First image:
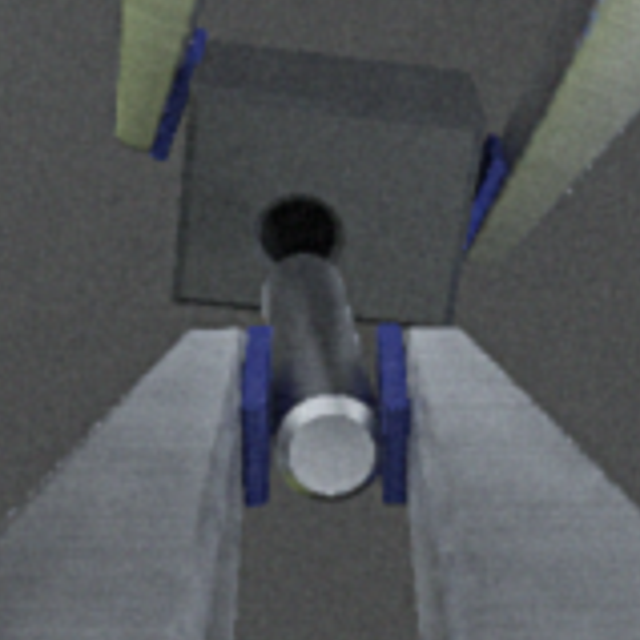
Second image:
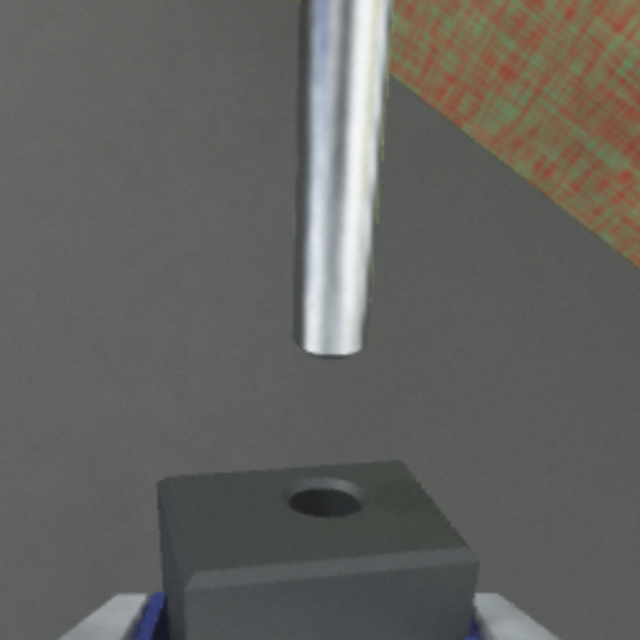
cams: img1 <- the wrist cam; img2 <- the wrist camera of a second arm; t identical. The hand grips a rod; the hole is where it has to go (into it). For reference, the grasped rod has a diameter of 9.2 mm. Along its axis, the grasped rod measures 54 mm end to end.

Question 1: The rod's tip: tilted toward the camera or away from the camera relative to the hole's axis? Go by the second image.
Away
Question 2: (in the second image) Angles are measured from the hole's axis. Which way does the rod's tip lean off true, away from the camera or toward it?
Away
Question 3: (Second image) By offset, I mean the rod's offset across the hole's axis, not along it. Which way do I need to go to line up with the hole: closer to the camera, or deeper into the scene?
Deeper into the scene.
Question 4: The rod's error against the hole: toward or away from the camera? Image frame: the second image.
Toward
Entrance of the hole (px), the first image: (298, 238)
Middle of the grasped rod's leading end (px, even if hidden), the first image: (303, 291)
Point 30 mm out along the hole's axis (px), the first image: (294, 331)
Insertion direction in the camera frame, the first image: [-0.01, -0.42, 0.91]
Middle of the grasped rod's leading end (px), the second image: (329, 346)
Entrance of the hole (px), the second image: (325, 496)
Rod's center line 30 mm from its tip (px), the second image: (343, 66)
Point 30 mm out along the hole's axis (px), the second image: (336, 267)
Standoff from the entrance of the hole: 21 mm
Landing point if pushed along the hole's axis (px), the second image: (322, 501)
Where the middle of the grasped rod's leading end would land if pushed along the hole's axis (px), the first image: (305, 229)
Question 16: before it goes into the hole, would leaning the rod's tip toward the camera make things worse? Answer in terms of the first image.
no
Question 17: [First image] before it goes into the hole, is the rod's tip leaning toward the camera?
no
